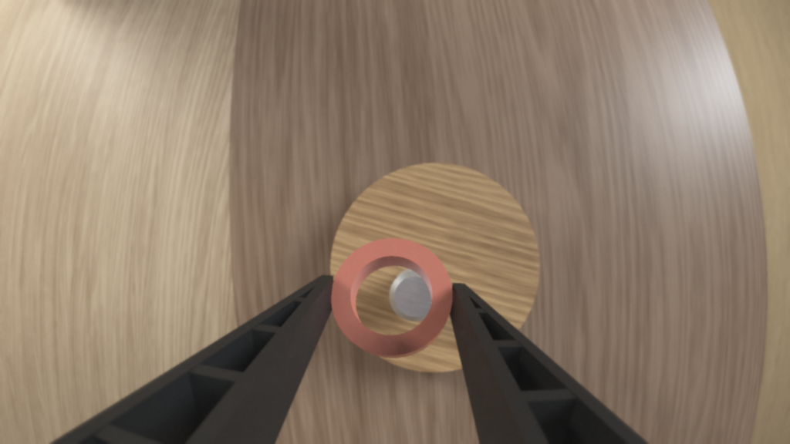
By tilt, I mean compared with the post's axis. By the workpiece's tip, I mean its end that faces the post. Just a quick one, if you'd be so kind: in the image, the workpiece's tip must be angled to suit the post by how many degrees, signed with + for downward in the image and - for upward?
-20.3°

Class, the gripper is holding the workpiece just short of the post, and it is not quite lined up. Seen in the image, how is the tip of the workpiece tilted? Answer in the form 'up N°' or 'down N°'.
down 20.3°

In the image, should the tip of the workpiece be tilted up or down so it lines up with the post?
up

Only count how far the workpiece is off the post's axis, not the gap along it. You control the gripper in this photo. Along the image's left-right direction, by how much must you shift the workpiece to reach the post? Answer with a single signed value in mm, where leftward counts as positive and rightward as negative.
-7 mm
